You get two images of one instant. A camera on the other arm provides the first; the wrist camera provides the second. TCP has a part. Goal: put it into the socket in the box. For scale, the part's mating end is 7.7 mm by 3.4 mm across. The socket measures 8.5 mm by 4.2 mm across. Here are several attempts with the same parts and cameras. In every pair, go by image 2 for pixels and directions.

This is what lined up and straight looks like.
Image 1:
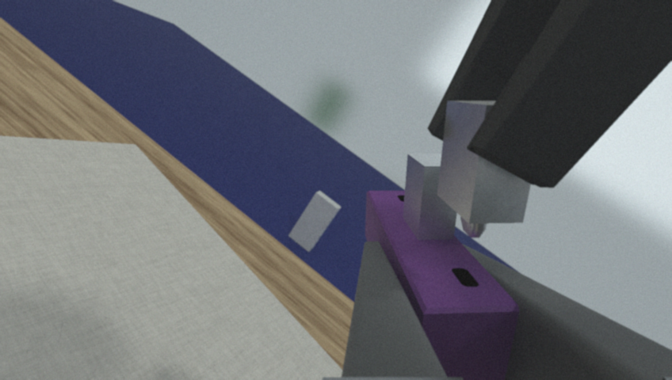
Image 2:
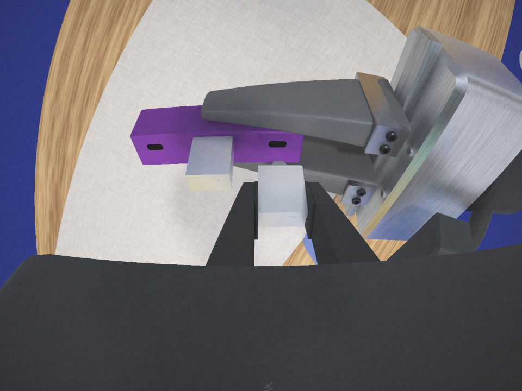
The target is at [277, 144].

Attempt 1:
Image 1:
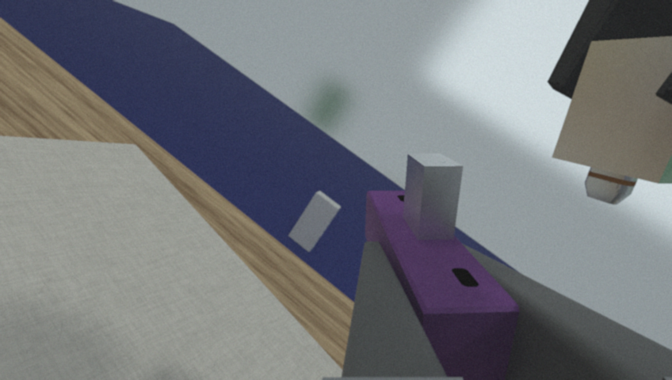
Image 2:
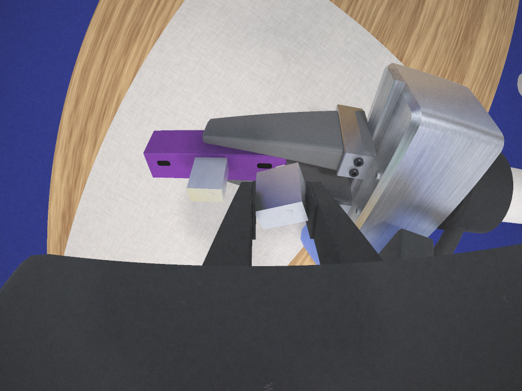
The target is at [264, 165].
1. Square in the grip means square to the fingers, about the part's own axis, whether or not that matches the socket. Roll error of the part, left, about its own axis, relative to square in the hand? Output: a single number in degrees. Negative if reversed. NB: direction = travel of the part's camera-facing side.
+20
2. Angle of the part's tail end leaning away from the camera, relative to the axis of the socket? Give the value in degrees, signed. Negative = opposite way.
-7
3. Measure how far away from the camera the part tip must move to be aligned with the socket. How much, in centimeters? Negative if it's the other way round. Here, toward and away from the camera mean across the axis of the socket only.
+2.2
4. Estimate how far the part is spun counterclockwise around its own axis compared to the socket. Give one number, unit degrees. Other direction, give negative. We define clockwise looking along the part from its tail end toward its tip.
+21
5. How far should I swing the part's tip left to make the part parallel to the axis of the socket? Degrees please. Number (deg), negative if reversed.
0
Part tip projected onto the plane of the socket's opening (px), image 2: [280, 136]
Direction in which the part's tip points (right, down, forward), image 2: [0.04, -0.71, 0.70]

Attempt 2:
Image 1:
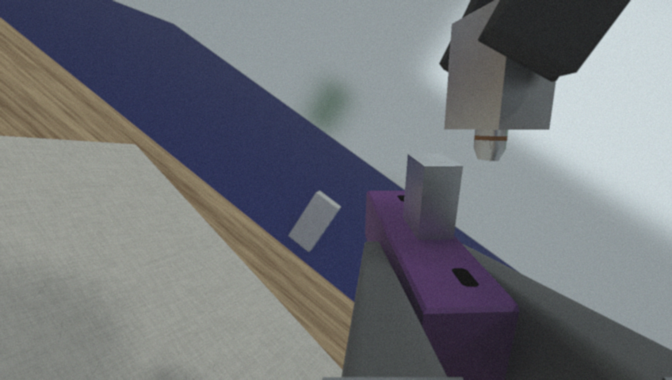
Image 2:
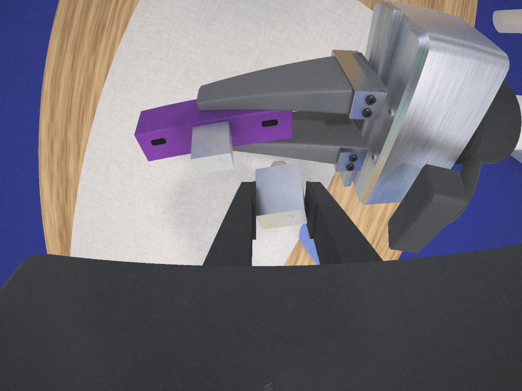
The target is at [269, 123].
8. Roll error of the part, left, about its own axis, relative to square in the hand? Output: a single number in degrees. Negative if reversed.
+14
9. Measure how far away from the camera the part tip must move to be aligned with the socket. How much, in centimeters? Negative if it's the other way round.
+0.1
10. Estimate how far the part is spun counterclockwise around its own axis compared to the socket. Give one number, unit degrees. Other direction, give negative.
+10
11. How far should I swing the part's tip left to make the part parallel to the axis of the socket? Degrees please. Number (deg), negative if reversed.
+6
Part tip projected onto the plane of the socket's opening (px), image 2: [269, 121]
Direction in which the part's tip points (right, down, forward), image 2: [-0.01, -0.83, 0.56]

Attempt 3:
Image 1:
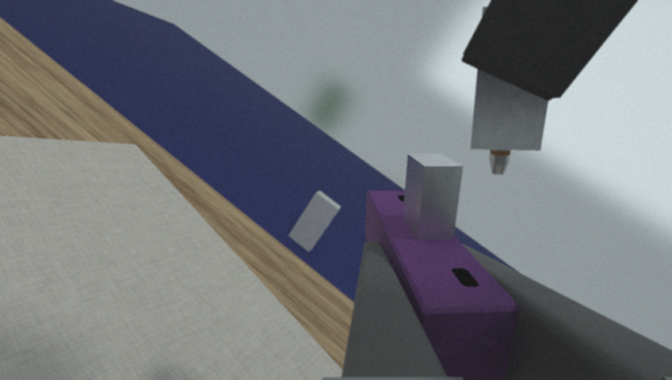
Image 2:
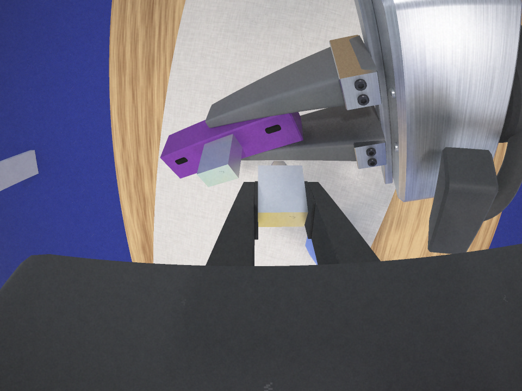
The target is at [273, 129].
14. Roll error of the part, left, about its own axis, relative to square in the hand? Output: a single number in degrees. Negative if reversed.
0
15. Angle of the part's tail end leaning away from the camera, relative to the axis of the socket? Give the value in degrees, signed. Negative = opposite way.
+3
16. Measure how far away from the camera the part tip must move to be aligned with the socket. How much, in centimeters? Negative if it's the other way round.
+0.3
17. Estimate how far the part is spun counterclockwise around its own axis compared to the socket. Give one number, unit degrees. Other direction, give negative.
-25
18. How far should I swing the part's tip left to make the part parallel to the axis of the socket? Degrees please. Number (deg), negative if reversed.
-3
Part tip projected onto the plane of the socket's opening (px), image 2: [278, 124]
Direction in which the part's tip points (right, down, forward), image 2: [-0.01, -0.83, 0.56]

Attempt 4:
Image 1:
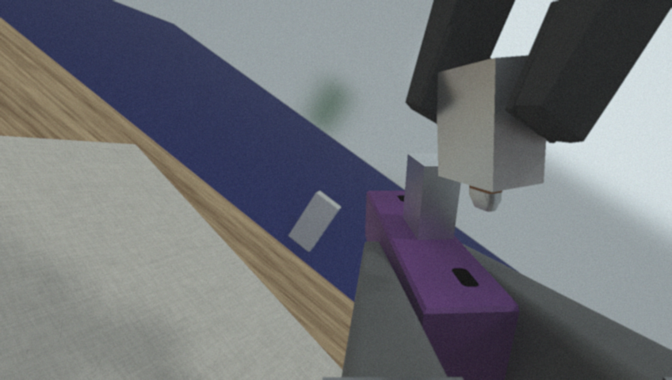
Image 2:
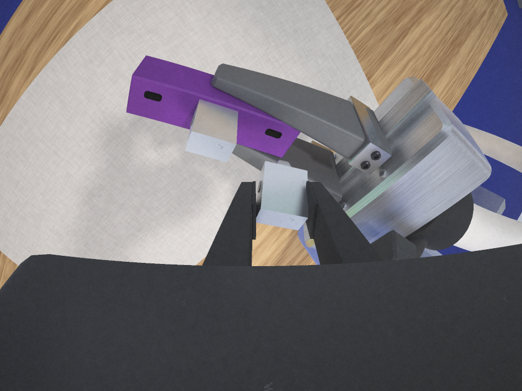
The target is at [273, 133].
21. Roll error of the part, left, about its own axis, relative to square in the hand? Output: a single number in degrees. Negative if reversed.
-14
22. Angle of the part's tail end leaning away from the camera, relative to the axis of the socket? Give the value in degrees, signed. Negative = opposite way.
+3
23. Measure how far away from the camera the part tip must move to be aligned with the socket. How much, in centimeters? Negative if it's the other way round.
-0.1
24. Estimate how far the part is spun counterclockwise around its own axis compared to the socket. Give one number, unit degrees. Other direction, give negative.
+11
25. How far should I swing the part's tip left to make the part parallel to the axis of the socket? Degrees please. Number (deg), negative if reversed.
+7
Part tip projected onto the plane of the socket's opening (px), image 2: [279, 134]
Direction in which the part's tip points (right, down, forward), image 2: [0.08, -0.83, 0.55]
